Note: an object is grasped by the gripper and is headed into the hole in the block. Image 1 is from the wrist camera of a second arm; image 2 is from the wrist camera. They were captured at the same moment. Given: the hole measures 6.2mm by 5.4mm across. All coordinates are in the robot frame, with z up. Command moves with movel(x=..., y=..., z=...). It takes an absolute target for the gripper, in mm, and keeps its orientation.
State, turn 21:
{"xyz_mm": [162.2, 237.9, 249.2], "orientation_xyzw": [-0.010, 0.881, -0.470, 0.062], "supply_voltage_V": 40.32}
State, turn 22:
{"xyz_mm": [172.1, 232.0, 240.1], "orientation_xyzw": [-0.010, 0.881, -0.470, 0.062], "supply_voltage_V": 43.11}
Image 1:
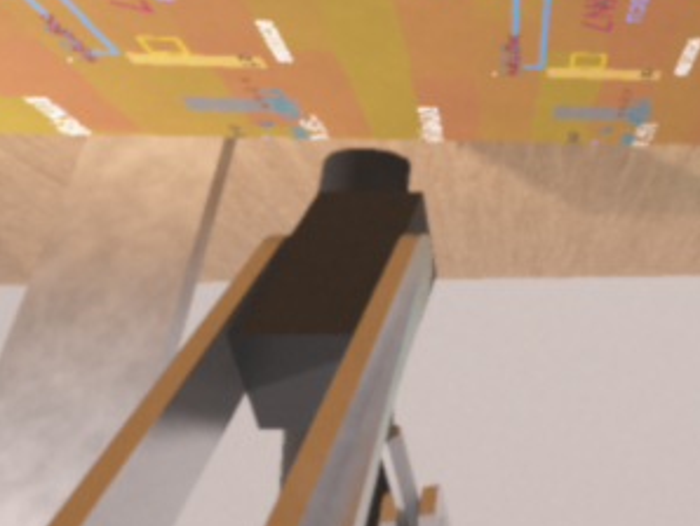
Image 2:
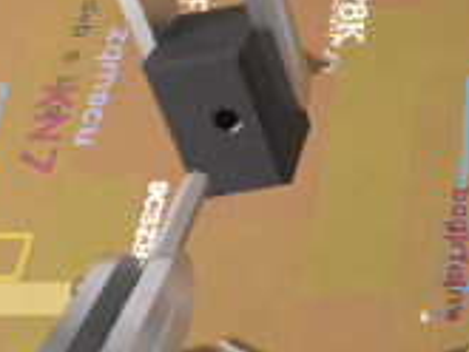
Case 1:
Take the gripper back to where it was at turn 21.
movel(x=162.2, y=237.9, z=249.2)
